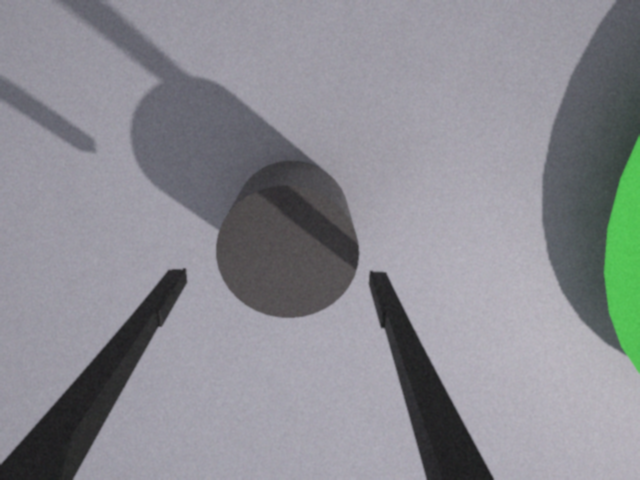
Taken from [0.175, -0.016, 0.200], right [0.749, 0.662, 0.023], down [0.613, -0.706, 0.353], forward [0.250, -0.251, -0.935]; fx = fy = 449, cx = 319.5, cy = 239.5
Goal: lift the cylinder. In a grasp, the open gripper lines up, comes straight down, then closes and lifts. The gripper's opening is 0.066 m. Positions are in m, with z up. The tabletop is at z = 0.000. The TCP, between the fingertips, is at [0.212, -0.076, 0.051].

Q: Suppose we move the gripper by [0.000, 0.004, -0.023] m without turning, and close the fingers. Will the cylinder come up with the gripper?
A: Yes
